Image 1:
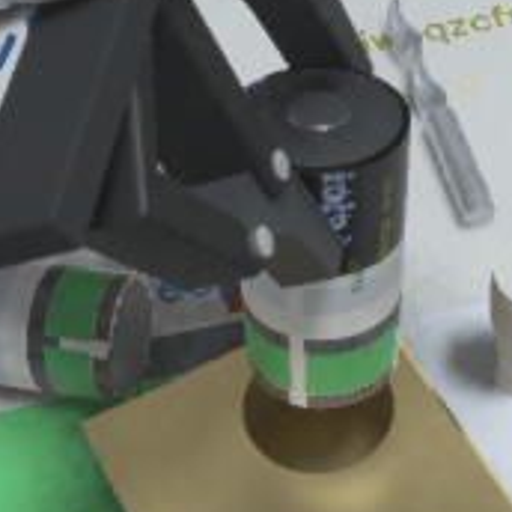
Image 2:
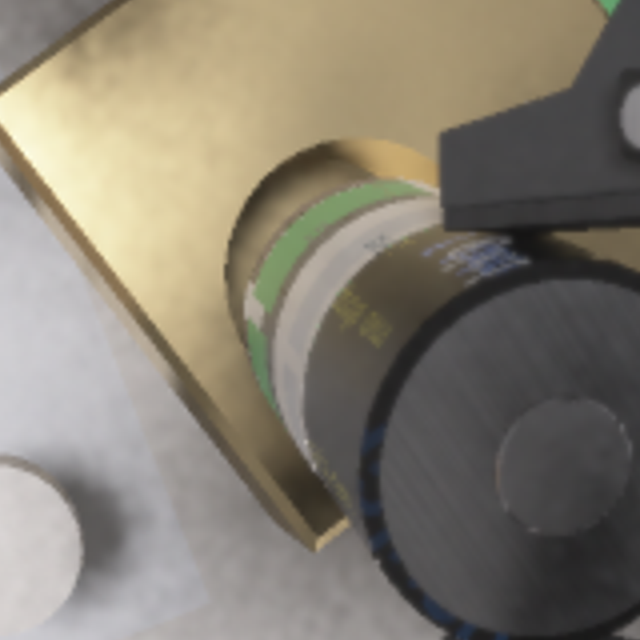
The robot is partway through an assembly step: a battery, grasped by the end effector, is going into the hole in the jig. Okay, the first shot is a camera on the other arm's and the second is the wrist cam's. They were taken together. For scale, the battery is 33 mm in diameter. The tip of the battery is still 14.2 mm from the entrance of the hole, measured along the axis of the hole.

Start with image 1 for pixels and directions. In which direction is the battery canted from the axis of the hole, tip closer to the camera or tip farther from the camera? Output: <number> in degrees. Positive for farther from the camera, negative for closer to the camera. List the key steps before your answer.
If it were straight, the battery would be seen about 34° from end-on
It's seen about 44° from end-on
Its back end leans 44 - 34 = 10° farther from the camera, so its tip points closer to the camera
=> -10
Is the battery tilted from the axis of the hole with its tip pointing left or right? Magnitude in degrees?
Left, 3°
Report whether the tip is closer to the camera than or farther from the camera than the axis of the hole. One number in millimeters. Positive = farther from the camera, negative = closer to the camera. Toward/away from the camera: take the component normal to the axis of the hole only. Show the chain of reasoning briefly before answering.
Image 1: tip at (323, 353), hole at (318, 406)
Image 2: tip at (381, 317), hole at (361, 275)
Let g be the gap along the axis, d the offset away from image 1's camera, and s the offset to the right in image 1
s ≈ 2.2 mm
In image 1 it looks 11.4 mm out along the axis: 0.51 g + 0.86 d - 0.01 s = 11.4
In image 2 it looks 5.1 mm across the axis (down is positive): 0.99 d + 0.15 s = 5.1
Solving: g = 14.3 mm, d = 4.8 mm
=> 4.8
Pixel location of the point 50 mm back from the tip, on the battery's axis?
(319, 166)
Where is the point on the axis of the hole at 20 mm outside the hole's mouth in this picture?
(313, 358)
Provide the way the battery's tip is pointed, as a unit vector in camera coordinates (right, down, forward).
[0.01, 0.63, 0.78]
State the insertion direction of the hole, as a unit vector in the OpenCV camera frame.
[0.04, 0.48, 0.88]
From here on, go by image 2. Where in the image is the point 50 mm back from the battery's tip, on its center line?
(516, 428)
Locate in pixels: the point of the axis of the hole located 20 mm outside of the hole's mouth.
(402, 272)
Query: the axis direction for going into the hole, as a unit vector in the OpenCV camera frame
[-0.09, -0.01, 1.00]
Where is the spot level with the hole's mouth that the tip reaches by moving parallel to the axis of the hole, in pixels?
(353, 316)
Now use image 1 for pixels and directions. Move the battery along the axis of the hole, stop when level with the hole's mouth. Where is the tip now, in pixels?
(325, 387)
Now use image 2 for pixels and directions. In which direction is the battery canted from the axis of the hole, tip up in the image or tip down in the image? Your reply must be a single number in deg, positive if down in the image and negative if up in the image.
-11
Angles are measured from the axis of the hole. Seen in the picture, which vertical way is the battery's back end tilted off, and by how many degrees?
Down, 11°
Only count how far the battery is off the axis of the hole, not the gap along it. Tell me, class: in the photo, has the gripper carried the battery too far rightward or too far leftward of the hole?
It has carried it too far leftward.
